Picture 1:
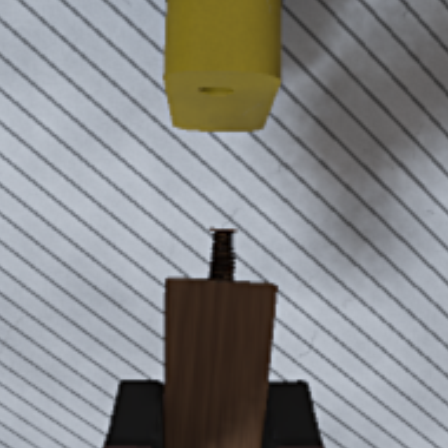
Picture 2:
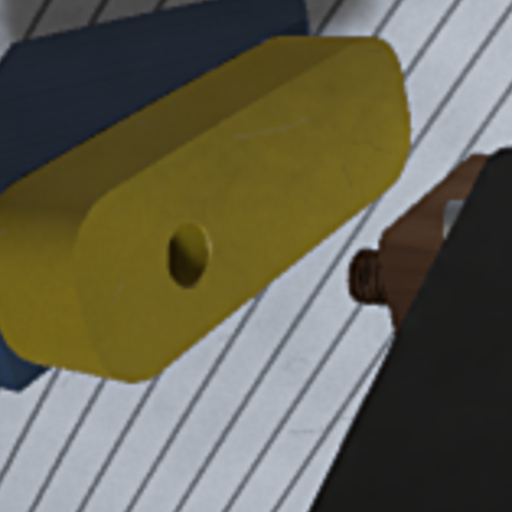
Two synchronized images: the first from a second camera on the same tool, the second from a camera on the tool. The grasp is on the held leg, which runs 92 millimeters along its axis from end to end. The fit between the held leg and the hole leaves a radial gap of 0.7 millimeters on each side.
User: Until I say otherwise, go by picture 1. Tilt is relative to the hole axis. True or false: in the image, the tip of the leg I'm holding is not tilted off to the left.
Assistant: True
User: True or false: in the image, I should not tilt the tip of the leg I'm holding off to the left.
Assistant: False
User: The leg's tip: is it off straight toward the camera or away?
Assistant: Toward, by 2°.
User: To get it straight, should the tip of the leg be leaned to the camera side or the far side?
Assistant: Lean it 2° to the far side.
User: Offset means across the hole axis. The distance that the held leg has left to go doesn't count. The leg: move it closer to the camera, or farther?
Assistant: Farther
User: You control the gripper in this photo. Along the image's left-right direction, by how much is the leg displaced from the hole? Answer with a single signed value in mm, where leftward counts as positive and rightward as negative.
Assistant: -2.2 mm
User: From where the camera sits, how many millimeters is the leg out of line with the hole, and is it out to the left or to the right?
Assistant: 2.2 mm, to the right
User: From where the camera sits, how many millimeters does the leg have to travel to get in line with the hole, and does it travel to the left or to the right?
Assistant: 2.2 mm, to the left
